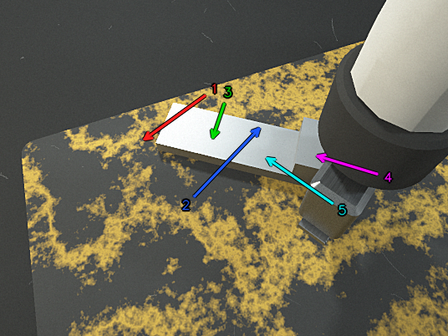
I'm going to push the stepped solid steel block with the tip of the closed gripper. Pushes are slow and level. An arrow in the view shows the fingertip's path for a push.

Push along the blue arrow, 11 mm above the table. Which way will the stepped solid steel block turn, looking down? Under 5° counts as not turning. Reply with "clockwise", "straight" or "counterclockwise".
clockwise
